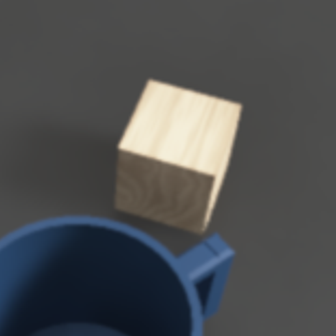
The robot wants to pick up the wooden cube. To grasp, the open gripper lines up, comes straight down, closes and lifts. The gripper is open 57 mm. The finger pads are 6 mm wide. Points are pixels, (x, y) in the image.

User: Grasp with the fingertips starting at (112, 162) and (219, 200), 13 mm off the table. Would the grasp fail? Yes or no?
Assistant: No
